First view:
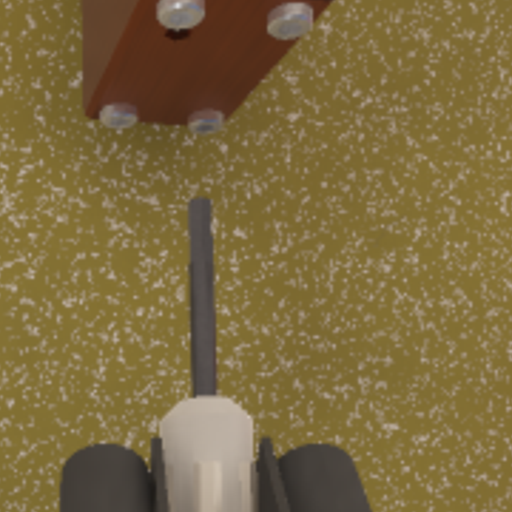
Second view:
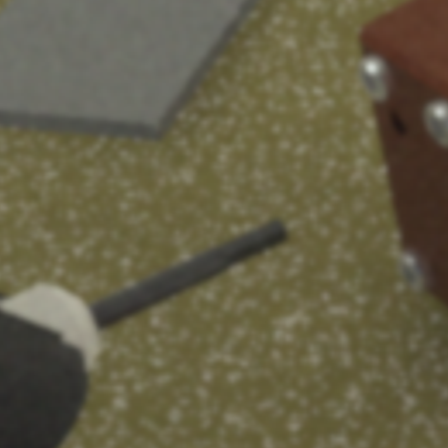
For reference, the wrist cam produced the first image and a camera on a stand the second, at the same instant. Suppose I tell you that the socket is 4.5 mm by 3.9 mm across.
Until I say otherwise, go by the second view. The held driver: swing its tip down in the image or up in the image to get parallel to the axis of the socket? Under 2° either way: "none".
up
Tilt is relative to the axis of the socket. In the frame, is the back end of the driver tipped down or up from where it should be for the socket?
up
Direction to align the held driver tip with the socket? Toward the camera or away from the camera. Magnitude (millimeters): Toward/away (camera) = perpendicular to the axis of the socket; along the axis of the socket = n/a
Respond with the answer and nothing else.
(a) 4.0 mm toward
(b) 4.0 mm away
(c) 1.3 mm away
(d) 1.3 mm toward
c
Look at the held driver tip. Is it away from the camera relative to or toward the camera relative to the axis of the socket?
toward
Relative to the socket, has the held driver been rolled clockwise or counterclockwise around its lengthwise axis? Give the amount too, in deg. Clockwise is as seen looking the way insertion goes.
Can't tell exactly from this view: probably between 6° counterclockwise and 36° counterclockwise. I'd look again from closer, or from another side.
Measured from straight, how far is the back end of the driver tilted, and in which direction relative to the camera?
3°, toward the camera
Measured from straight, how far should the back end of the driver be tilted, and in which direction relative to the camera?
3°, away from the camera
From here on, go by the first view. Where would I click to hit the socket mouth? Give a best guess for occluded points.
(178, 33)
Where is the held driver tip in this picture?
(199, 201)
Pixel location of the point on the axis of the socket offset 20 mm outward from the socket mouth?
(179, 169)
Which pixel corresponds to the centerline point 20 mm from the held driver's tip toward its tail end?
(202, 329)
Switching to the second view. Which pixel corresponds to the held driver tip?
(282, 230)
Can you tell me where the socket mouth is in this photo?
(398, 124)
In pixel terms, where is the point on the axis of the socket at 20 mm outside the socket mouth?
(283, 190)
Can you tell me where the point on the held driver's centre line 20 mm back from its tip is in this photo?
(156, 289)
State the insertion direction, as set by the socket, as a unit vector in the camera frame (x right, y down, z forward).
[0.74, -0.40, 0.54]
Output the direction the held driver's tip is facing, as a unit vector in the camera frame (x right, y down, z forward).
[0.76, -0.31, 0.57]
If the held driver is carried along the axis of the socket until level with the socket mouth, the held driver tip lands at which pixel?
(417, 150)
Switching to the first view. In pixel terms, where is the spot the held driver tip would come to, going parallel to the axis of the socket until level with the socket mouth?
(198, 44)
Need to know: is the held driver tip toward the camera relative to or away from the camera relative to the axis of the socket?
away
